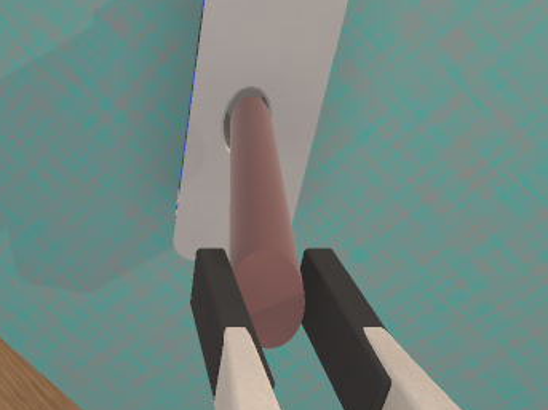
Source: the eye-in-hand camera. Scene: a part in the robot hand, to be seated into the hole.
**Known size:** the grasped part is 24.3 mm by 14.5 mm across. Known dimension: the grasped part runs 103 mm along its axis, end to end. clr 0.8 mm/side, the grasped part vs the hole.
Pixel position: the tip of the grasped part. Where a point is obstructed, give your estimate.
(251, 129)

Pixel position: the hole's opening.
(246, 123)

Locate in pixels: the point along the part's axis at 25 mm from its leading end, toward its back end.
(253, 156)

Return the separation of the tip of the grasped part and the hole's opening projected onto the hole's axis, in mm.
14.4

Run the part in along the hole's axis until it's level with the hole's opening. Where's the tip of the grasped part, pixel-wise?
(250, 116)

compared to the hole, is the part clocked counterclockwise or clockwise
counterclockwise

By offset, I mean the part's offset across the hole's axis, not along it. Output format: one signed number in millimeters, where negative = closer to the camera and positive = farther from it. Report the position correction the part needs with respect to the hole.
2.4

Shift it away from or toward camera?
Away

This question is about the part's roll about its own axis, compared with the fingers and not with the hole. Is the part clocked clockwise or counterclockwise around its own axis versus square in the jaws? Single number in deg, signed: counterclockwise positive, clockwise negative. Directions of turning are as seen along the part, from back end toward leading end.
+12
